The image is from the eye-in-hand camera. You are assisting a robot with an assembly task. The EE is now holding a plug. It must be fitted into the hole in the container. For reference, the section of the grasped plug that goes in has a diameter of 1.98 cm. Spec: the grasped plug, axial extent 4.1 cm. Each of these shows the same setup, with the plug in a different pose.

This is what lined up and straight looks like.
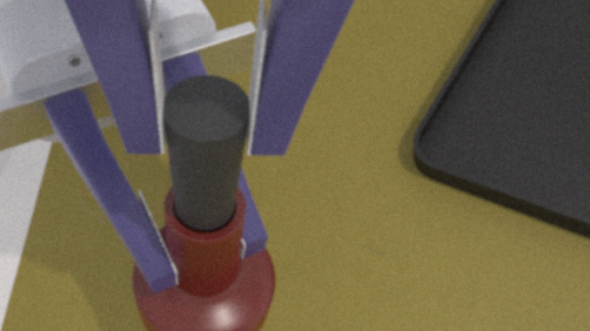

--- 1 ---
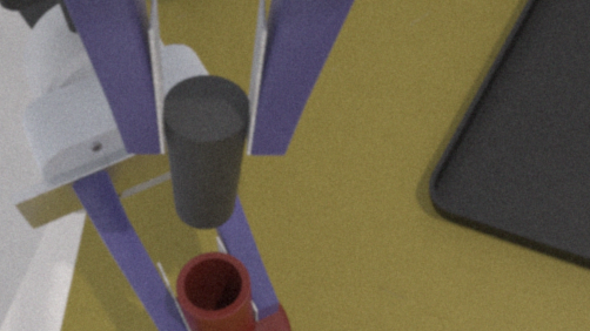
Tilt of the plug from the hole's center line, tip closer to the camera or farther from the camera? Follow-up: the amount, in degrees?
2 degrees farther
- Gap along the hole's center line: 26.2 mm

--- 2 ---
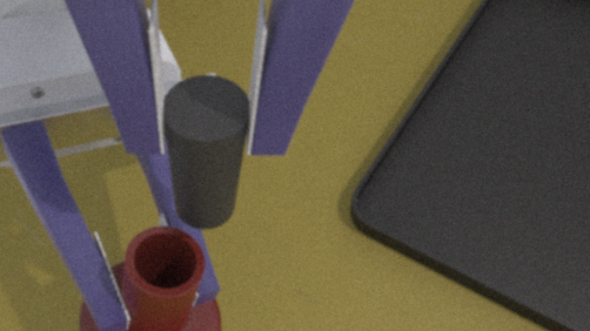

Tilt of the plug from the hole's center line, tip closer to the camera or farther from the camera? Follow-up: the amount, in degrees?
3 degrees farther
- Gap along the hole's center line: 12.9 mm

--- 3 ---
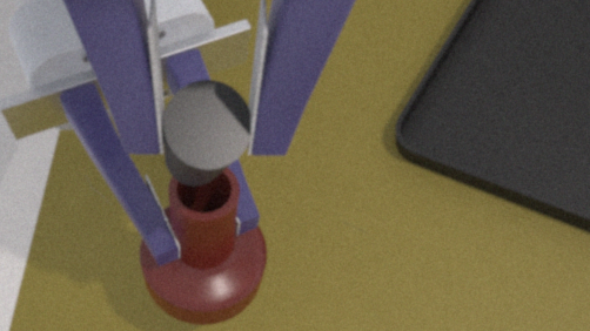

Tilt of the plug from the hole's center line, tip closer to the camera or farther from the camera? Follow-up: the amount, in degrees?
26 degrees farther
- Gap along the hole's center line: 23.6 mm

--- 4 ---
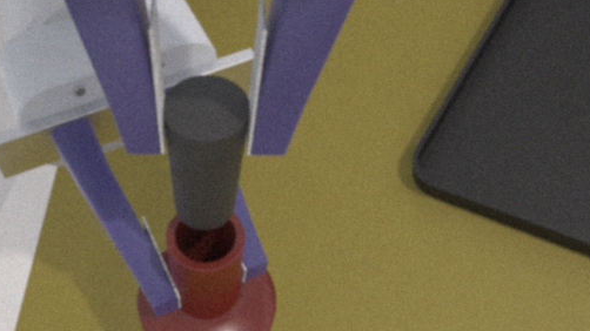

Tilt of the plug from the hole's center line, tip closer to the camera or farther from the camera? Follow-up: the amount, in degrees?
0 degrees
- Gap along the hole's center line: 10.3 mm

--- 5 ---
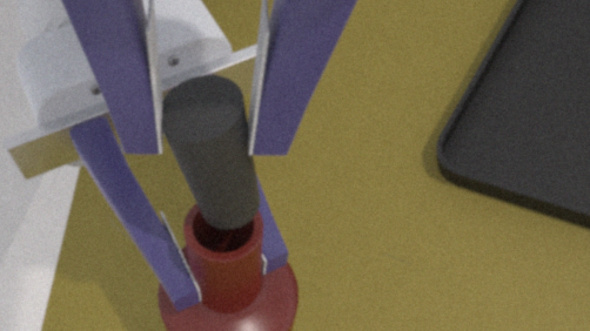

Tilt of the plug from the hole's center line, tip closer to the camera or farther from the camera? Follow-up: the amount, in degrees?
0 degrees
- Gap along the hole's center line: 8.3 mm

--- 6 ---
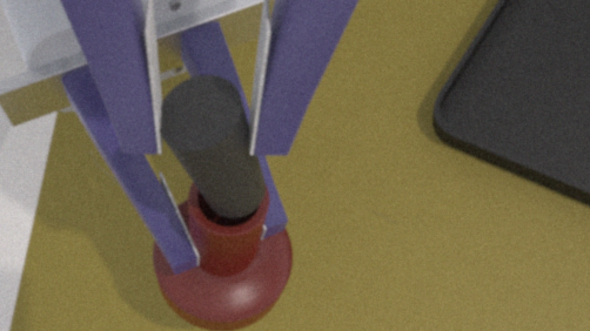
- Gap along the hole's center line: 3.3 mm

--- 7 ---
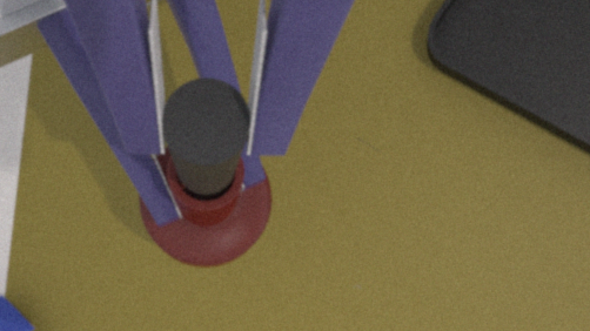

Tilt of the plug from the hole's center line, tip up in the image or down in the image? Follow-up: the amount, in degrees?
0 degrees

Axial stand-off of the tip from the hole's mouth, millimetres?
Can't tell exactly from nearly end-on: about 3 to 21 mm. A side view would help.
